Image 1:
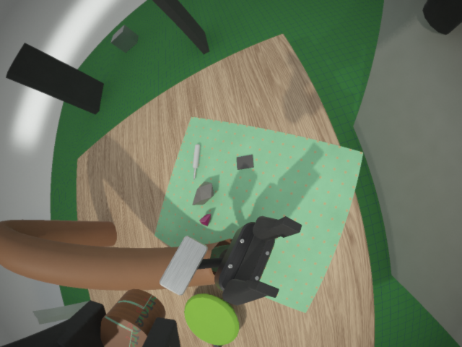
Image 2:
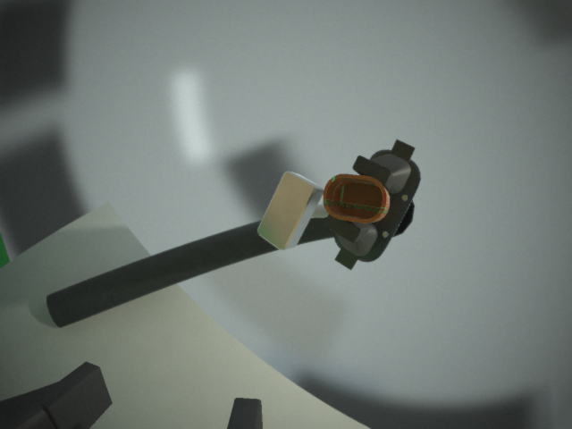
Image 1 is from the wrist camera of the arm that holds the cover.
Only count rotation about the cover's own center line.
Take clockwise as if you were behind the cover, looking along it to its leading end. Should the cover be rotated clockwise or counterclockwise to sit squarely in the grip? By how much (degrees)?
counterclockwise, 20 degrees
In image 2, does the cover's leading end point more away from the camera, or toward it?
toward
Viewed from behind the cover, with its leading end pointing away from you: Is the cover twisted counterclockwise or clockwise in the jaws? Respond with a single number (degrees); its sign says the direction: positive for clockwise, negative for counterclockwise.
20
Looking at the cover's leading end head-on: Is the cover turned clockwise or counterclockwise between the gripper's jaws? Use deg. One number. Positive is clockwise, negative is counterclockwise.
-20
